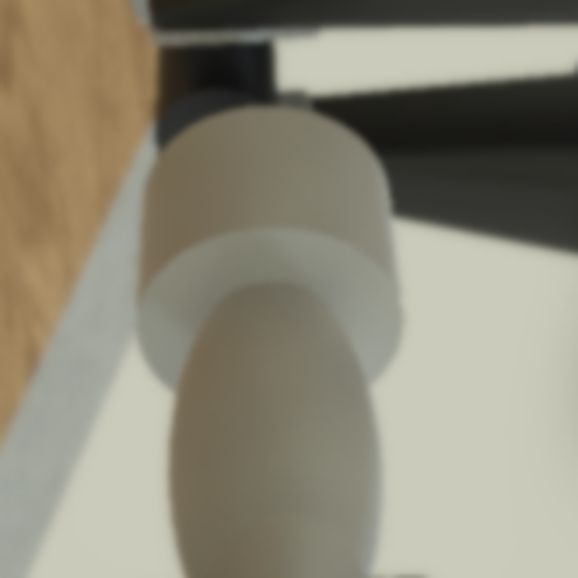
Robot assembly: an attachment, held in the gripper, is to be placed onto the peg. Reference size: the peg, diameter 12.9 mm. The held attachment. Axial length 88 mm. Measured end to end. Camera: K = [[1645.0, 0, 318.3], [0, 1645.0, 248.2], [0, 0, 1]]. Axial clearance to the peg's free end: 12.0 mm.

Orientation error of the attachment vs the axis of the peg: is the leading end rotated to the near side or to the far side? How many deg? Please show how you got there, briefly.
If it were straight, the attachment would be seen about 44° from end-on
It's seen about 40° from end-on
Its back end leans 44 - 40 = 4° to the near side, so its leading end points to the far side
=> Far side, 4 degrees
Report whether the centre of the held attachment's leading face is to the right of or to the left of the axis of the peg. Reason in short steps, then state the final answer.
Leading end at x=265, y=203, peg at x=217, y=138
Gap along the axis ≈ 12.0 mm
Pushed straight on, it lands at x=262, y=121
Its miss has a component of 45.5 px right
Scale that way ≈ 9.83 px/mm
Offset = 45.5 / 9.83 = 4.6 mm
=> Right
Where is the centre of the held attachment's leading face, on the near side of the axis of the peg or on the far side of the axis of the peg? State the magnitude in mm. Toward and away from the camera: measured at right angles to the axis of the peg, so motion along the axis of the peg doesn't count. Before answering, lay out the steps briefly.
Leading end at x=265, y=203, peg at x=217, y=138
Gap along the axis ≈ 12.0 mm
Pushed straight on, it lands at x=262, y=121
Its miss has a component of 15.3 px to the near side
Scale that way ≈ 7.42 px/mm
Offset = 15.3 / 7.42 = 2.1 mm
=> Near side, 2.1 mm
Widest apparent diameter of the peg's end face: 126 px
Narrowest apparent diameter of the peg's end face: 94 px
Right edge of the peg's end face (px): x=280, y=136
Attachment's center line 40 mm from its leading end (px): x=277, y=530
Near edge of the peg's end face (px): x=215, y=89
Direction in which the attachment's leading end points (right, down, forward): [-0.05, -0.66, 0.75]
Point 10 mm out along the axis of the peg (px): x=218, y=205
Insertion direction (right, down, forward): [-0.05, -0.71, 0.70]
